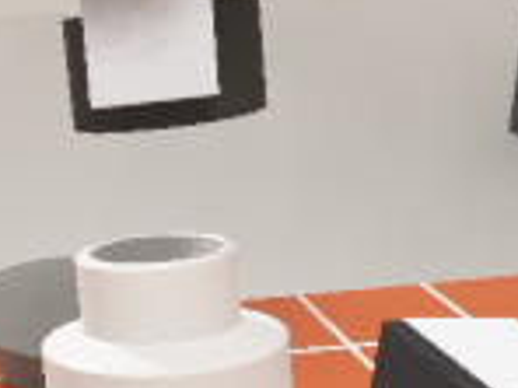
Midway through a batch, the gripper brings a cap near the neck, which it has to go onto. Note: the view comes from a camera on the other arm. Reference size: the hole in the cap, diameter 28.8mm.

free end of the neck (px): [153, 248]
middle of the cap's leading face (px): [168, 118]
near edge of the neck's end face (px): [154, 265]
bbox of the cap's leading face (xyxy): [73, 103, 267, 133]
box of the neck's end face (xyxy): [78, 233, 232, 266]
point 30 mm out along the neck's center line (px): [139, 83]
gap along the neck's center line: 22.8 mm
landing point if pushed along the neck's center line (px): [177, 240]
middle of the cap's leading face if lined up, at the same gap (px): [143, 123]
